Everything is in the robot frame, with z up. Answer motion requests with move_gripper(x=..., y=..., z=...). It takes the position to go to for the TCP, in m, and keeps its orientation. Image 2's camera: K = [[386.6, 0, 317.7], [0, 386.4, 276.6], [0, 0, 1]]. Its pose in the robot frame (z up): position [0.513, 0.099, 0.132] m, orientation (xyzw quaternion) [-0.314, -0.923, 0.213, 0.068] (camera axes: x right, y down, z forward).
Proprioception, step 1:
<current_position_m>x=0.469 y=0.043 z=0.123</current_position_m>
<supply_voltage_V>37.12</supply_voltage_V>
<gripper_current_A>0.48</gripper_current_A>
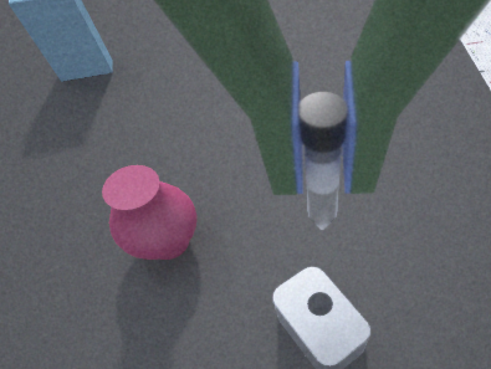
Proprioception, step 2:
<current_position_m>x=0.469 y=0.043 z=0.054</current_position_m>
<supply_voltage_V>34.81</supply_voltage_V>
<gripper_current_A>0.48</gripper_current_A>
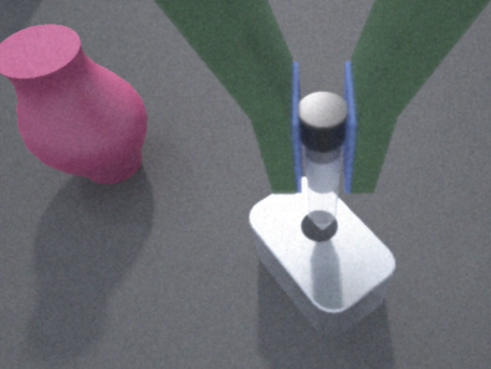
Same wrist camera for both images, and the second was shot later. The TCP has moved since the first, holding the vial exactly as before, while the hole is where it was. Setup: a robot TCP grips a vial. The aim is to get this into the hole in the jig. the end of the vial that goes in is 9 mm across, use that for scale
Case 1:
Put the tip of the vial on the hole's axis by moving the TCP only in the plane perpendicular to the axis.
move_gripper(x=0.469, y=0.042, z=0.054)
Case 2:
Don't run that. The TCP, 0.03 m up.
move_gripper(x=0.469, y=0.043, z=0.084)
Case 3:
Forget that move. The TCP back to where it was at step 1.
move_gripper(x=0.469, y=0.043, z=0.123)
